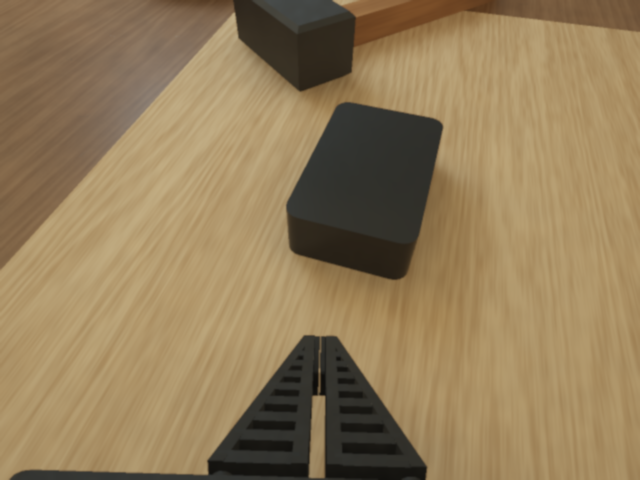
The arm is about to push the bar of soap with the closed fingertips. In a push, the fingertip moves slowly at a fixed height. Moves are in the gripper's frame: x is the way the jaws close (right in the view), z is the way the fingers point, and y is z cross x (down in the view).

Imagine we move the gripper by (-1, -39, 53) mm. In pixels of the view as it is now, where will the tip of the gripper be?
(320, 209)

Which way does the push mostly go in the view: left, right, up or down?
up

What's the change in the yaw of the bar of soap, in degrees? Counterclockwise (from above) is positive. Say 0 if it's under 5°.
-9

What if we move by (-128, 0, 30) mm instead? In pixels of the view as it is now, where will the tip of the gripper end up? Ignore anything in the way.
(19, 301)
